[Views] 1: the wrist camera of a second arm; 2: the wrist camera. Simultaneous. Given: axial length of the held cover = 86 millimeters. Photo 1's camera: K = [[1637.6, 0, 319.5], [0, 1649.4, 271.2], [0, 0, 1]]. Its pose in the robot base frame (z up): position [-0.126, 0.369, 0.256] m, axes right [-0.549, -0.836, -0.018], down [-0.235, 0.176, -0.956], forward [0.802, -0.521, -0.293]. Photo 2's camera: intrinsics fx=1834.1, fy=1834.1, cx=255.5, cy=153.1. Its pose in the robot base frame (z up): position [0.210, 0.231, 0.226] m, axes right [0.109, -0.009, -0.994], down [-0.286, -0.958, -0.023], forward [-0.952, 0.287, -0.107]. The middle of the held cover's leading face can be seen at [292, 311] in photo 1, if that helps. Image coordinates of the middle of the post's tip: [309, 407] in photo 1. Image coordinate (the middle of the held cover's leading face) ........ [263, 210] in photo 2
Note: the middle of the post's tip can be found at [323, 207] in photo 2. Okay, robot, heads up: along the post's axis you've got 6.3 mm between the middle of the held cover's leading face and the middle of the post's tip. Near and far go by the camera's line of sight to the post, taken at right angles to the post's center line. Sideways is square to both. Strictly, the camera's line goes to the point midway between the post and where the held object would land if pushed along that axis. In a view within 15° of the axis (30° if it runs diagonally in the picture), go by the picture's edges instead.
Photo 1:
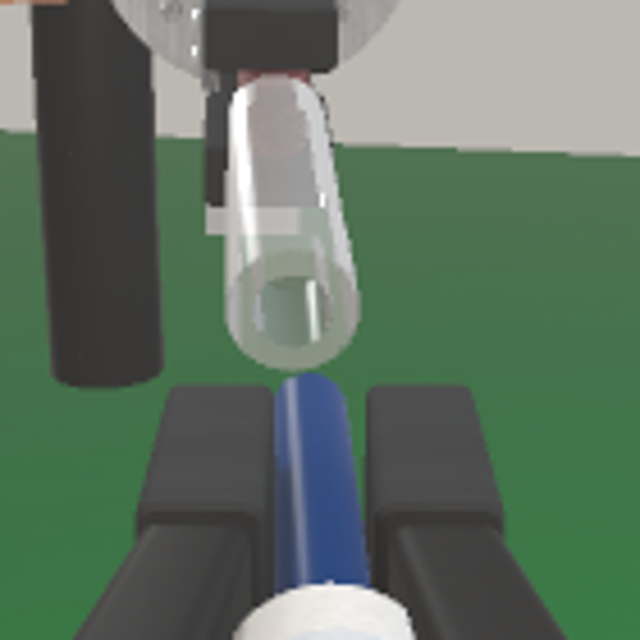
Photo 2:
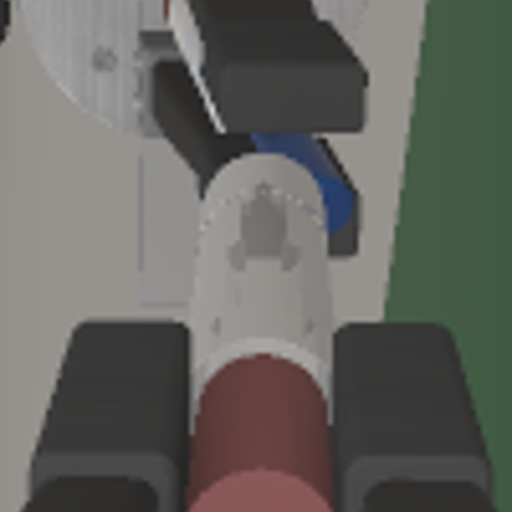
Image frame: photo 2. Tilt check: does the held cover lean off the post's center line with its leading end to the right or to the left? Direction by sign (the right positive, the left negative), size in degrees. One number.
6

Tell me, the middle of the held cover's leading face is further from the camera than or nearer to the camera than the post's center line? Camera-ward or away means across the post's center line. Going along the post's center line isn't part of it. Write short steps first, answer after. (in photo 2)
Photo 2: leading end at [263, 210], post at [323, 207]
Photo 1: leading end at [292, 311], post at [309, 407]
Let g be the gap along the axis, d the offset away from photo 2's camera, and s the offset to the right in photo 2
s ≈ -6.3 mm
In photo 2 it looks -3.1 mm out along the axis: 0.33 g + 0.94 d + 0.04 s = -3.1
In photo 1 it looks 9.8 mm out along the axis: 0.34 g - 0.51 d - 0.79 s = 9.8
Solving: g = 6.3 mm, d = -5.2 mm
Answer: Nearer

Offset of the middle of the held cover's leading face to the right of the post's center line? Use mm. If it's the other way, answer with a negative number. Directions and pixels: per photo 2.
-6.3

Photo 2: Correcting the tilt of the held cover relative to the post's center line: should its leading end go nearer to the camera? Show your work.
Leading end at [263, 210]
50 mm back along its center line: [262, 362]
If it were straight, that would be at [340, 373]
The difference has a component of 44.5 px nearer to the camera
At about 10.52 px/mm, that's 44.5 / 10.52 = 4.2 mm
Its back end leans asin(4.2 / 50) = 5° that way, so its leading end points further from the camera
Answer: Yes
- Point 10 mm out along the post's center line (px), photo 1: [306, 375]
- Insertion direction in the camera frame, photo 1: [0.03, 0.26, -0.97]
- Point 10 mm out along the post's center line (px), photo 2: [338, 232]
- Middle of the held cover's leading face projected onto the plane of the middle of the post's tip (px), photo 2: [256, 195]
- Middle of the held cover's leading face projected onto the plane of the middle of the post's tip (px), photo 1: [293, 329]
